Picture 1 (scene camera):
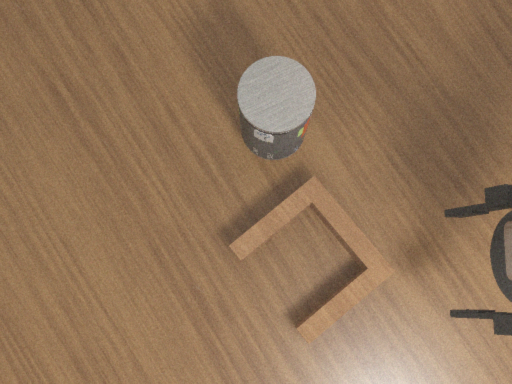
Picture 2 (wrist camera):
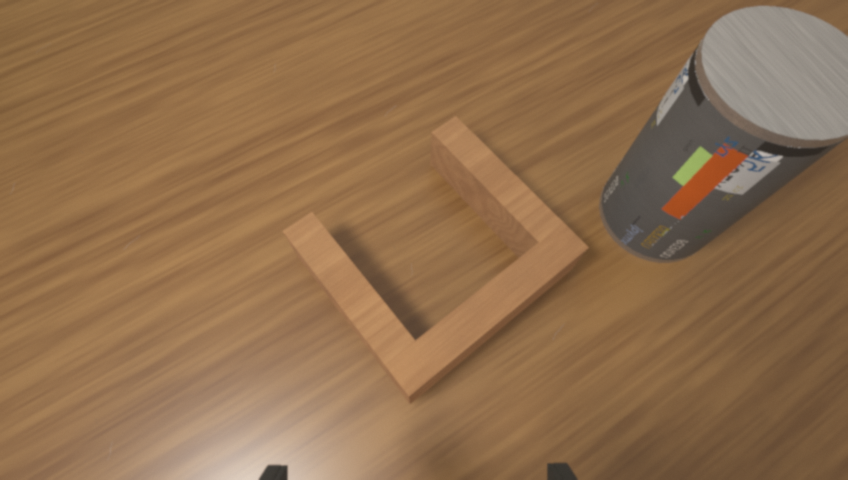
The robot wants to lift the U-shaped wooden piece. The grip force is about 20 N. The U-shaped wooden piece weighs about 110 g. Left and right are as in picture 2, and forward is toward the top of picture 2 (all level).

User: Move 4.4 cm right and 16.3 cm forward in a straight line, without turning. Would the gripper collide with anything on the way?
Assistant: No
